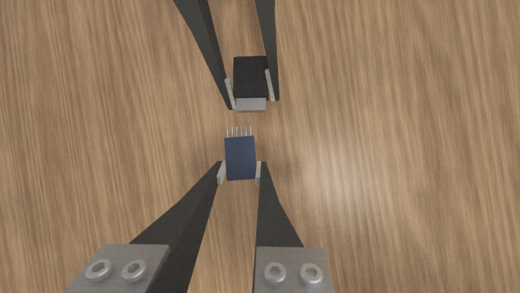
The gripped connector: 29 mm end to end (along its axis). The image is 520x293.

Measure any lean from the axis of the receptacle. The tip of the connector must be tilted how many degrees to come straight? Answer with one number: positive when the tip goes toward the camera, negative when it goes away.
+4°
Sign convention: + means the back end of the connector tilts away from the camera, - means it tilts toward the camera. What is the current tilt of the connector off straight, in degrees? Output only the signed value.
-4
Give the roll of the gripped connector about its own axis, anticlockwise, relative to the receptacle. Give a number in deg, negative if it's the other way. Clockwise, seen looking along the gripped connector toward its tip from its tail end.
-4
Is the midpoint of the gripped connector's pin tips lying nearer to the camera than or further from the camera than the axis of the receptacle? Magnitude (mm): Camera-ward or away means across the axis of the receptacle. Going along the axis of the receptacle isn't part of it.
Hard to tell from this view: somewhere between 11.0 mm nearer and 1.0 mm further. A closer look or another angle would help.
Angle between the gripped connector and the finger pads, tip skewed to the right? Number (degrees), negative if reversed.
-5
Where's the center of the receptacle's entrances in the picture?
(251, 111)
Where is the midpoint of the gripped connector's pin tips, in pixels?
(238, 127)
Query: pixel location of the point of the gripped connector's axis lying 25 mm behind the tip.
(241, 171)
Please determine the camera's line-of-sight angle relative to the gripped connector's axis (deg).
78°
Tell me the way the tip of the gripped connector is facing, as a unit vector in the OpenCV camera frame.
[-0.08, -0.99, 0.11]
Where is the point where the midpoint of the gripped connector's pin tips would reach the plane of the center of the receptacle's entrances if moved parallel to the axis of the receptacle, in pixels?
(239, 109)
